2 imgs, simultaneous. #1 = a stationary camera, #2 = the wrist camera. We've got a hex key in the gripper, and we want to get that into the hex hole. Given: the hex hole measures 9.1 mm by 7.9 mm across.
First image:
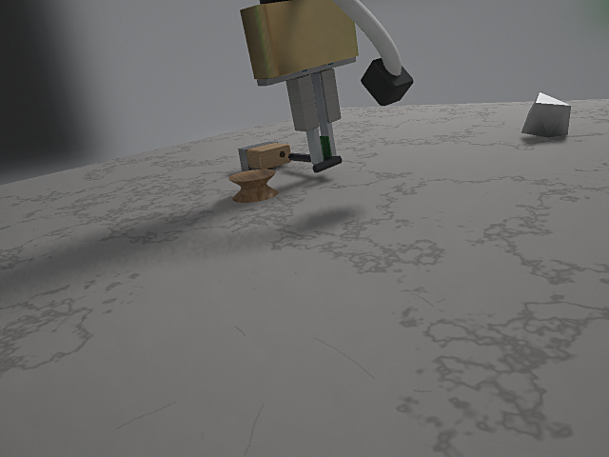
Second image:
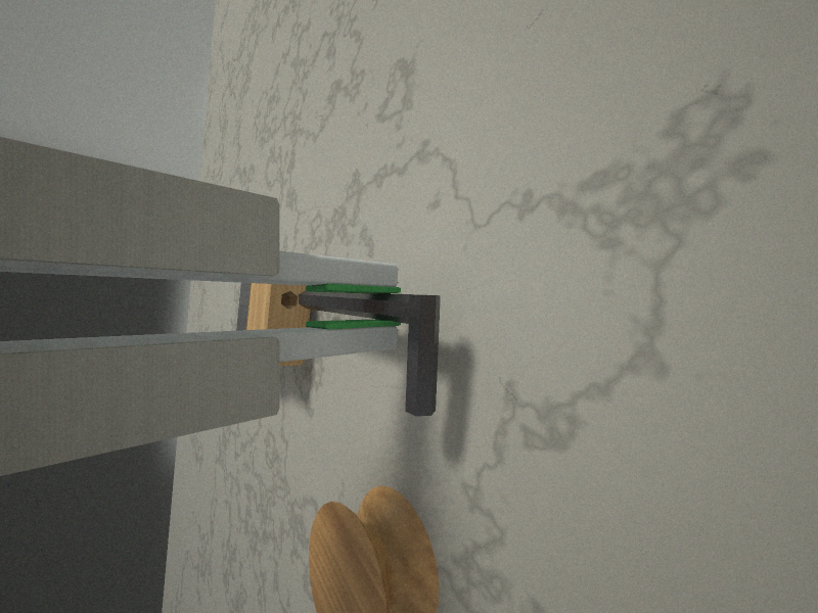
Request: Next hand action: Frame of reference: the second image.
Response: Tilt the hex key's back end 2° toward the top of the picture and 2° away from the viewer, pivoting on its tip. Roll it 5° clockwise, as seen from its back end. Shift the hex key 1.4 mm toward the viewer. Then push it straight in.
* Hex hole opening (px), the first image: (282, 154)
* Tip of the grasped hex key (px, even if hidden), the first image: (290, 156)
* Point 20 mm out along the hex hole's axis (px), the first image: (293, 155)
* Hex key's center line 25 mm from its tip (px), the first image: (304, 157)
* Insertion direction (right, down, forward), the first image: [-0.64, -0.19, 0.75]
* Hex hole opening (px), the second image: (289, 300)
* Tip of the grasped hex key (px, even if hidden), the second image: (306, 299)
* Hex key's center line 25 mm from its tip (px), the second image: (331, 301)
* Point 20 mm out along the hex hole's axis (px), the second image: (307, 300)
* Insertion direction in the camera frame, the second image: [-0.67, -0.01, 0.74]
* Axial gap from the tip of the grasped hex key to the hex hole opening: 15.1 mm
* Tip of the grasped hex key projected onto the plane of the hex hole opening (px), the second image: (292, 299)
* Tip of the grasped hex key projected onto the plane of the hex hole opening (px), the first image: (282, 155)
